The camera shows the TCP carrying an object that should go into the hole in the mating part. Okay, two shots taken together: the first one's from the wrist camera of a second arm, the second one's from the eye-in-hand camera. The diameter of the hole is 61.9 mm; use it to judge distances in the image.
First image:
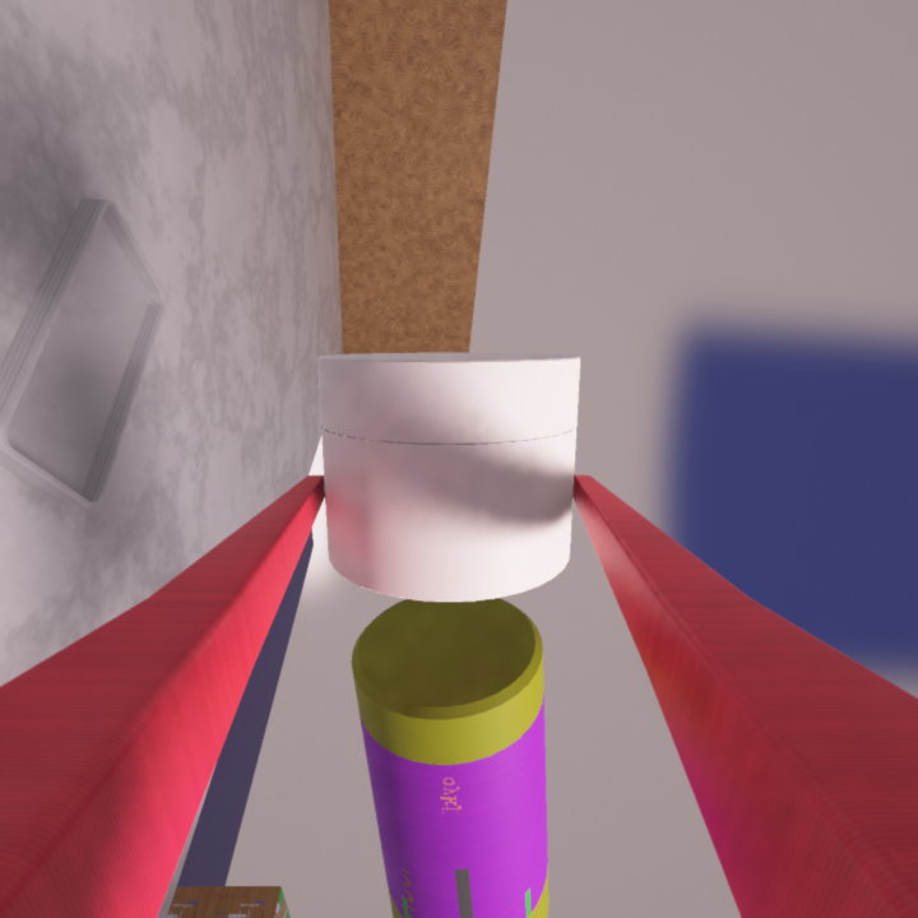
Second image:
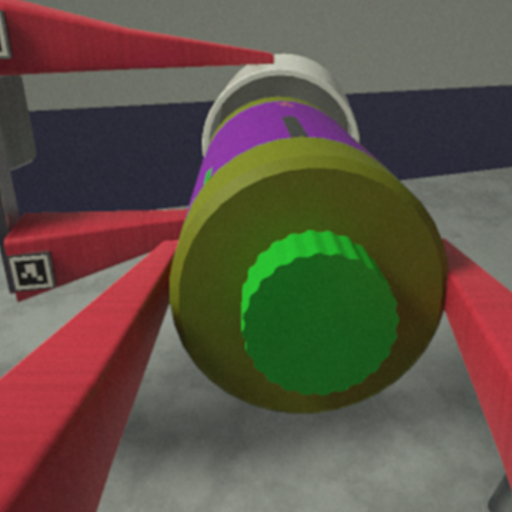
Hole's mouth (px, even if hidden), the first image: [448, 544]
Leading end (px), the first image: [446, 639]
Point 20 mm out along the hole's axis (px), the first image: [448, 609]
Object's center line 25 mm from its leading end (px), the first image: [452, 706]
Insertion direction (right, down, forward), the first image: [0.00, -0.98, -0.22]
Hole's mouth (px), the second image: [281, 149]
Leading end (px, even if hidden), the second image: [279, 172]
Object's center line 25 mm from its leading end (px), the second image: [283, 188]
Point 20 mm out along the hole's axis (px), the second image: [279, 162]
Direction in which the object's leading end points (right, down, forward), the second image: [-0.11, -0.30, 0.95]
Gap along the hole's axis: 30 mm
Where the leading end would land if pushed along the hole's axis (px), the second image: [281, 151]
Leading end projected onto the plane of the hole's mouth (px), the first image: [446, 544]
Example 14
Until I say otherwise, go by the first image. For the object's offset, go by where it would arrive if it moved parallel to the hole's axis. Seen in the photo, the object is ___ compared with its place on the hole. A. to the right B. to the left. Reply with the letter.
B
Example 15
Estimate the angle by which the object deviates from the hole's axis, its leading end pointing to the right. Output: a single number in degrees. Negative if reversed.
-4
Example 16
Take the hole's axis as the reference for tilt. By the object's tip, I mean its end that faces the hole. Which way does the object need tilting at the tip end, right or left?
Right
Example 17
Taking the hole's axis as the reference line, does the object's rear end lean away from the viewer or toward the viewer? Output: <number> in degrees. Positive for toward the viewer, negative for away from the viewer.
-6
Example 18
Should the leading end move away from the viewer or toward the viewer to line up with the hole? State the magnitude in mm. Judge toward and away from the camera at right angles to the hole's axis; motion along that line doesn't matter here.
0 mm
